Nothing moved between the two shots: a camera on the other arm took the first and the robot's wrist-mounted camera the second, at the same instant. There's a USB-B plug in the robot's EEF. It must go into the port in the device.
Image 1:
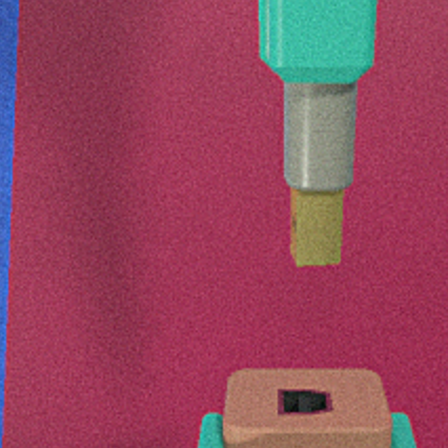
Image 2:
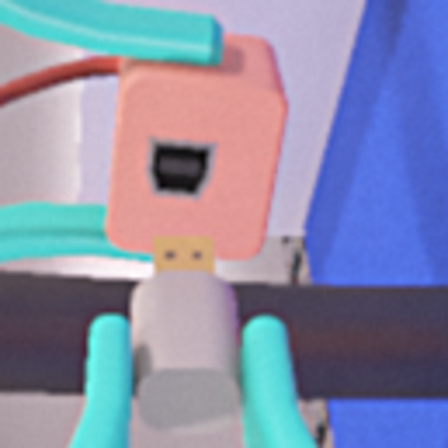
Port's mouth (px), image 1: (304, 401)
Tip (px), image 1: (315, 259)
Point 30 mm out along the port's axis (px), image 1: (308, 235)
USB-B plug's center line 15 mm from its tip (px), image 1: (318, 161)
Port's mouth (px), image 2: (179, 169)
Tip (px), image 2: (181, 258)
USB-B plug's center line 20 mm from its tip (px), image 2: (185, 336)
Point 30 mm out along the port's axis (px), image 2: (183, 264)
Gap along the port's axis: 26.1 mm
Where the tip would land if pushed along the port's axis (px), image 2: (178, 177)
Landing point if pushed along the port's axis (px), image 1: (311, 401)
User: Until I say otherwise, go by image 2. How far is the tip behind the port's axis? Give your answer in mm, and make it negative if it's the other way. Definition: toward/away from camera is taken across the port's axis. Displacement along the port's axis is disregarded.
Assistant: 1.3
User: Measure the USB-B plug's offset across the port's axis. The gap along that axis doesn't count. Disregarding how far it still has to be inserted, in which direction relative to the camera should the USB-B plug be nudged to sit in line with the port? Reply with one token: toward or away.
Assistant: toward
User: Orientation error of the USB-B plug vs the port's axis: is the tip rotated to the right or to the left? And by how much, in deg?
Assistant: 0°
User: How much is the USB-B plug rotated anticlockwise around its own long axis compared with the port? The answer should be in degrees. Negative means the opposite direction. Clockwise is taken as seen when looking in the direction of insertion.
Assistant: 5
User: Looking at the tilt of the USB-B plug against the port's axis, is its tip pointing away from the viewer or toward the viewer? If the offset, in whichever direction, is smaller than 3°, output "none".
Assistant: none
